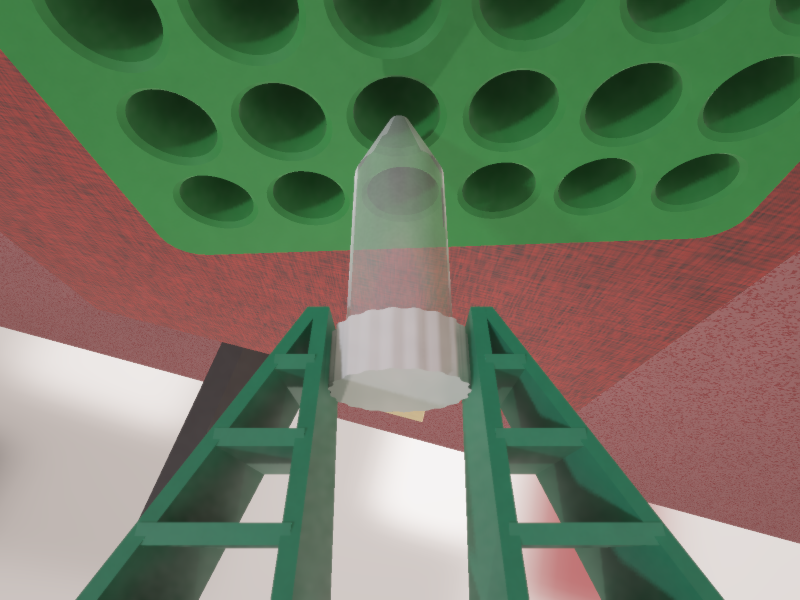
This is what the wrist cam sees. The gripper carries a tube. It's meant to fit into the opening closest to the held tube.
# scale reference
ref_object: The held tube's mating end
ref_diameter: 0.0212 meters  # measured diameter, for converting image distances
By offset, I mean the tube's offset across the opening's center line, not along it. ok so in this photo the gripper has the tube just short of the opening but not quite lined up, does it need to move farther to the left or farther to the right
farther to the left
